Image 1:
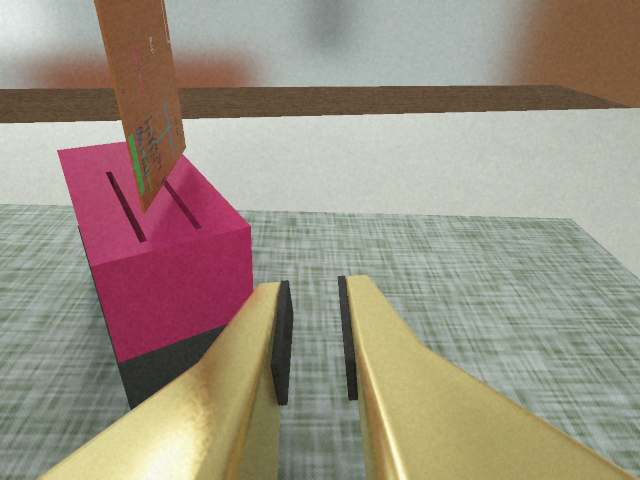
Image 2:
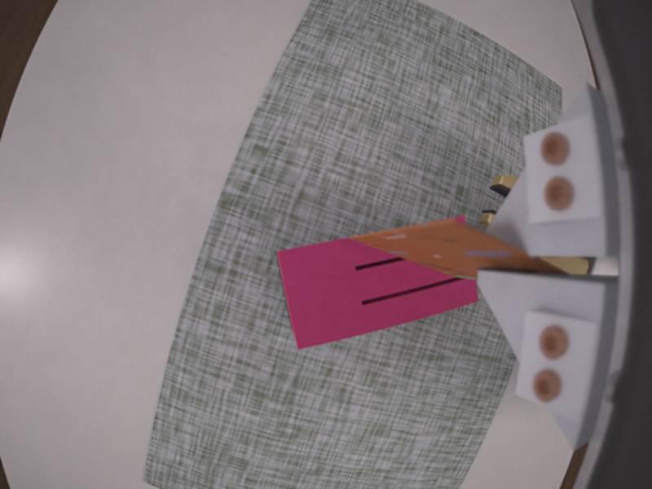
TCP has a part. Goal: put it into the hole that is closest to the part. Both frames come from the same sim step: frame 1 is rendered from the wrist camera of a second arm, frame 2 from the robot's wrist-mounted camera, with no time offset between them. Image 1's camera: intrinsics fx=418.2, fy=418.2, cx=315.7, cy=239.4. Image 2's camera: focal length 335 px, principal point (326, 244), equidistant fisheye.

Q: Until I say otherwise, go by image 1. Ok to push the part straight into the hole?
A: No. Roll the part 30° counterclockwise, as seen from its back end. Shift the part 1 mm right and 5 mm to the near side. Then slide it straight in.
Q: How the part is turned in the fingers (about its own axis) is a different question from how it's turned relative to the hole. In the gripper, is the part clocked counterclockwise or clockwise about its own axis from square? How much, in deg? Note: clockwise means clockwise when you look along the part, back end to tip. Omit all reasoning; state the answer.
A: 17° clockwise
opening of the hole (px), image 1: (172, 192)
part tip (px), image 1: (167, 175)
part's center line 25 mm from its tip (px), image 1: (154, 102)
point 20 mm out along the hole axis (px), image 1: (164, 135)
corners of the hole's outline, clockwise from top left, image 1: (149, 165), (155, 164), (202, 227), (195, 229)
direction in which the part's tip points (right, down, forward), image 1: [-0.02, 0.84, 0.54]
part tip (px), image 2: (404, 257)
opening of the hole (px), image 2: (411, 256)
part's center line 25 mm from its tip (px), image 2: (429, 258)
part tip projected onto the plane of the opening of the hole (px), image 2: (401, 257)
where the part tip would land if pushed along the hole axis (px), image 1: (169, 186)
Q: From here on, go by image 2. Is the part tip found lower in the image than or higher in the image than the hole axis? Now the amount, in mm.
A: 1 mm lower
